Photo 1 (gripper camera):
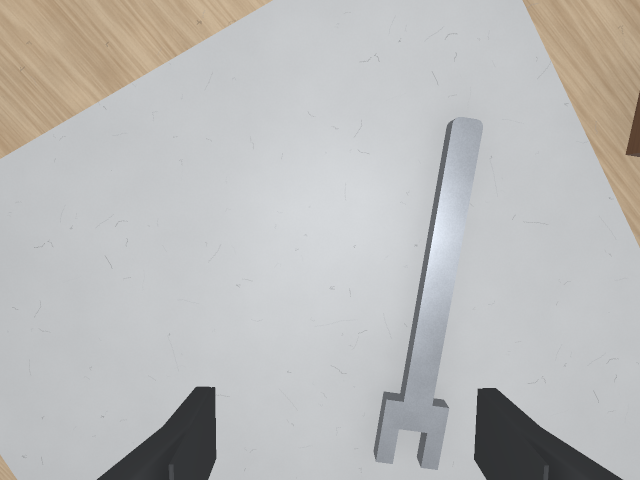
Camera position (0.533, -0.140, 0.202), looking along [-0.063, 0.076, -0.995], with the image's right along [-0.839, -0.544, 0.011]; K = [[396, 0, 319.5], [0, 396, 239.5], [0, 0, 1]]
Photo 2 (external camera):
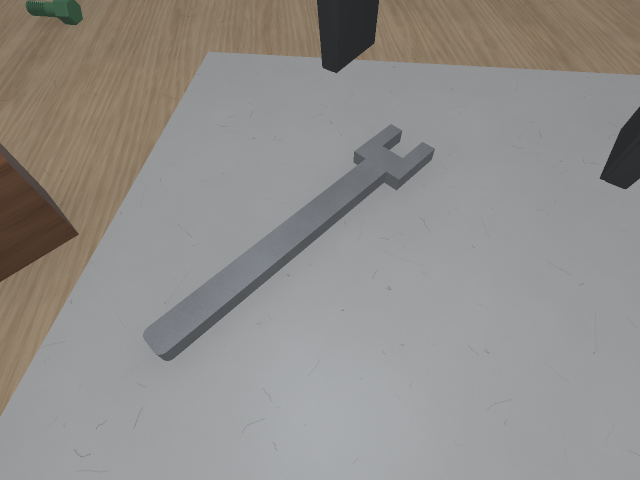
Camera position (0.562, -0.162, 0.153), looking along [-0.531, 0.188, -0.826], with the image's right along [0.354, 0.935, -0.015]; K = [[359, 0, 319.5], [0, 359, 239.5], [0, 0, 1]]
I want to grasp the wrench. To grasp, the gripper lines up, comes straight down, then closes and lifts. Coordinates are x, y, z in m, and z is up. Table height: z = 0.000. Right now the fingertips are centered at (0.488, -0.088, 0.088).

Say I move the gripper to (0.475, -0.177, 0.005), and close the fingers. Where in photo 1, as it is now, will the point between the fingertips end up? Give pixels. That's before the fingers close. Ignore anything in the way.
(453, 202)

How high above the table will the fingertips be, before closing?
0.005 m

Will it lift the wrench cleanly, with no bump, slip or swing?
Yes.

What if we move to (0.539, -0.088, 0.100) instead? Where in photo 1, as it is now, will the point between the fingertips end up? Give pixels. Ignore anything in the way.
(189, 351)

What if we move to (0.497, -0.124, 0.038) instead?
(367, 277)
